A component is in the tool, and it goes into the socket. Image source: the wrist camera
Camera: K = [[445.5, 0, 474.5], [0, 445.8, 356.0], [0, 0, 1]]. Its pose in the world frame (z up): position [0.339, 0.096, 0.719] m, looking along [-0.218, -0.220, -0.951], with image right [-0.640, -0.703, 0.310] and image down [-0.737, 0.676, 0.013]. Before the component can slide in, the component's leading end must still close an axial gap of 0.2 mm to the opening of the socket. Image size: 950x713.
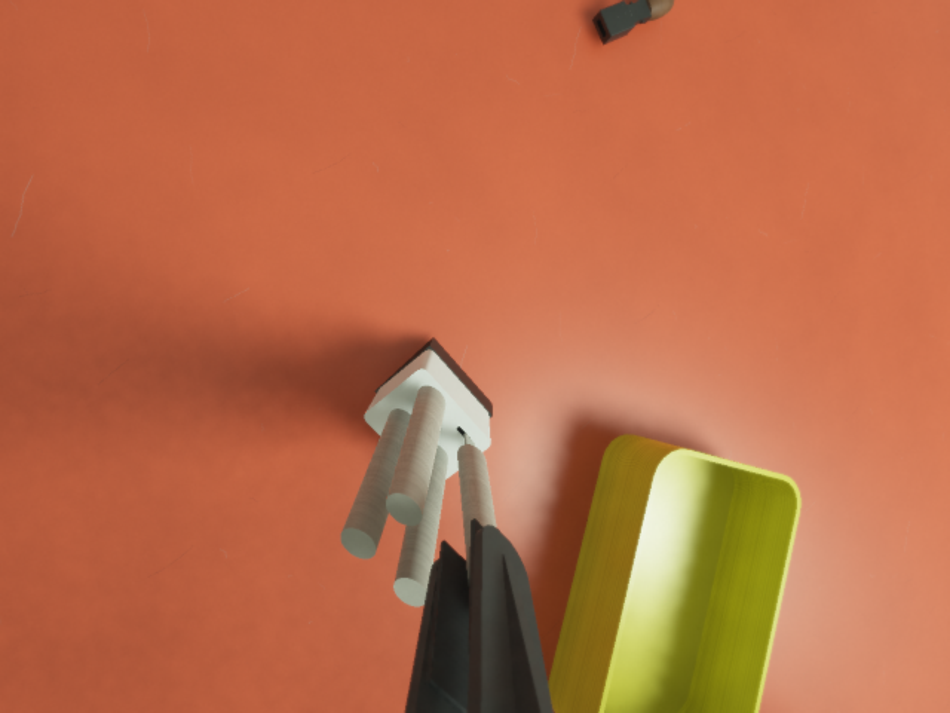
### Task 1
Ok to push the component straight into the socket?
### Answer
No. Tilt the component's back end 4 deg left and 3 deg away from the camera, pivoting on its tip. Twist it 3 deg counterclockwise, as seen from its back end. Shift the component 2.4 mm left and 2.1 mm towards the camera. Then push it straight in.
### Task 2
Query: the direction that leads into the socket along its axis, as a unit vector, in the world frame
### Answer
[0.00, -0.41, -0.91]
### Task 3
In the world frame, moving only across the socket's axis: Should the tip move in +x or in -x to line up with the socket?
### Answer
+x
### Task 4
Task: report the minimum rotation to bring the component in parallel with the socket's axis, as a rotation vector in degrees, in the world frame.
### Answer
[-5, 0, 0]
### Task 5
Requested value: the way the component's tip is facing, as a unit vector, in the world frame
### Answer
[0.00, -0.33, -0.95]
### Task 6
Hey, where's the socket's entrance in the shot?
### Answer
(463, 433)
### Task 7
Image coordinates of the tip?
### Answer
(469, 439)
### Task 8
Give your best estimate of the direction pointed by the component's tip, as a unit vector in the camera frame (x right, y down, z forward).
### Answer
[-0.06, -0.23, 0.97]
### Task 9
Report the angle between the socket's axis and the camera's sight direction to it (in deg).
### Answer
26 deg
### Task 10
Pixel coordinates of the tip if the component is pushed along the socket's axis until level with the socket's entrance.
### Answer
(469, 438)
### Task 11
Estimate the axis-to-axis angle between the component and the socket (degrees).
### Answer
5 deg
